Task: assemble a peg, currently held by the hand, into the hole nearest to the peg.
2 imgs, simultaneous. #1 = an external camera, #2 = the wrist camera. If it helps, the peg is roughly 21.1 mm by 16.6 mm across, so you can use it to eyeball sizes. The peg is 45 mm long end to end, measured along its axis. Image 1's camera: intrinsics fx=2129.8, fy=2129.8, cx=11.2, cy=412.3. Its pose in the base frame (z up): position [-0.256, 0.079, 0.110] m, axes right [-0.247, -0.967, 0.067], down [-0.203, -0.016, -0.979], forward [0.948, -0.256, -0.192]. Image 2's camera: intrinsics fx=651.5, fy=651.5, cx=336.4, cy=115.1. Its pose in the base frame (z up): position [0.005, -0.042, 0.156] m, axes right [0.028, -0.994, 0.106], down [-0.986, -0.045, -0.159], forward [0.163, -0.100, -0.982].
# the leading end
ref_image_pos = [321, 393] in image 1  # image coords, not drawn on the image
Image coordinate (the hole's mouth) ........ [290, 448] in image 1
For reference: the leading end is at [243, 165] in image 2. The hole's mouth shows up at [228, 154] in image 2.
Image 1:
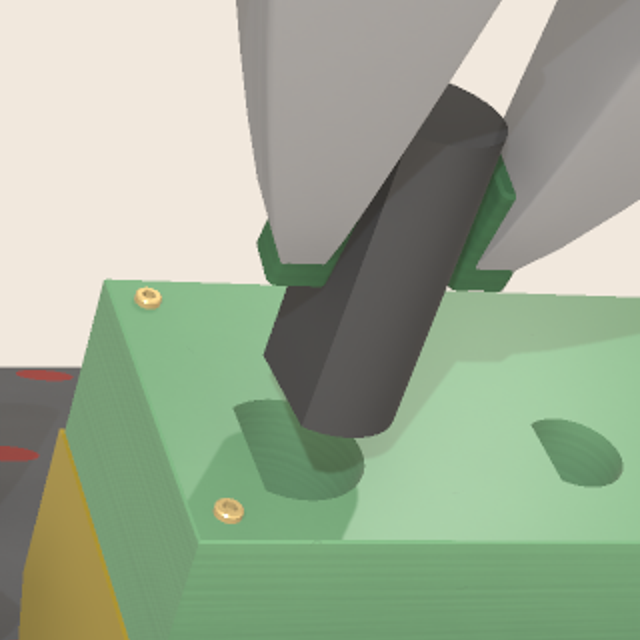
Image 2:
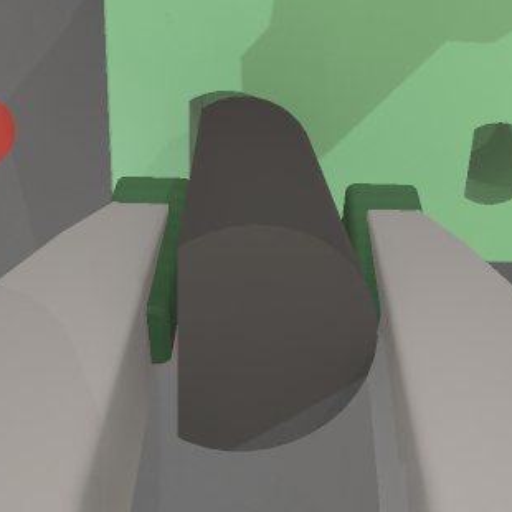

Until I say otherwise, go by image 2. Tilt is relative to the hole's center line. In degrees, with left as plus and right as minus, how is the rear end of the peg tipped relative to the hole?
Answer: -3°

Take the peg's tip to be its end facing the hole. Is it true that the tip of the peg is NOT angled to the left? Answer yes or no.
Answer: no

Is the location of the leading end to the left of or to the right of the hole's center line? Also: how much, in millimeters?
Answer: Right, 2.5 mm

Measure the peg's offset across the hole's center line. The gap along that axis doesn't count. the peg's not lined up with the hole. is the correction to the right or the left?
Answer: to the left

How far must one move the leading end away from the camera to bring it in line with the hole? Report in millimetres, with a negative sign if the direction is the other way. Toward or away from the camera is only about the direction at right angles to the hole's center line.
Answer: 2.3

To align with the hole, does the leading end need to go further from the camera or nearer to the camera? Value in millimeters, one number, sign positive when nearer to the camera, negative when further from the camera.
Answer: -2.3

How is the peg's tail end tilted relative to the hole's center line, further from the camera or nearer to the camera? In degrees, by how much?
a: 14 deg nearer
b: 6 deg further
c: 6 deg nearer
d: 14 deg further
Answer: c

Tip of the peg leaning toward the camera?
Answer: No

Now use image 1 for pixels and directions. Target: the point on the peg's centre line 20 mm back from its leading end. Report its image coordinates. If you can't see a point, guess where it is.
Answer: [367, 270]

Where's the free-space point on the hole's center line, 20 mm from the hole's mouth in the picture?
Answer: [329, 337]

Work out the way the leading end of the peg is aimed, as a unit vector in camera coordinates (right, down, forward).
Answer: [-0.23, 0.81, 0.54]

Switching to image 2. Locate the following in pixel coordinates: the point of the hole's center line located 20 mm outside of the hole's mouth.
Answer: [216, 213]

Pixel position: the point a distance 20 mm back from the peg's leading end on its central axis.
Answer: [245, 221]

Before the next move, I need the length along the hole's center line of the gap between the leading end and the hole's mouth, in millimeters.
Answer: 8.6 mm

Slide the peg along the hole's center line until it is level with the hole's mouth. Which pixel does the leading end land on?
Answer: [246, 143]

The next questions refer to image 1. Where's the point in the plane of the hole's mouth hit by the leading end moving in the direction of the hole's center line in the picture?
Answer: [304, 439]

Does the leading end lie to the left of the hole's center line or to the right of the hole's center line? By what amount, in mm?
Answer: Right, 1.5 mm

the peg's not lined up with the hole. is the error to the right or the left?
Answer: to the right

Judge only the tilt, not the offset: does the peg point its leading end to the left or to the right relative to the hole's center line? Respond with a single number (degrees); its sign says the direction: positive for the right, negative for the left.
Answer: -1
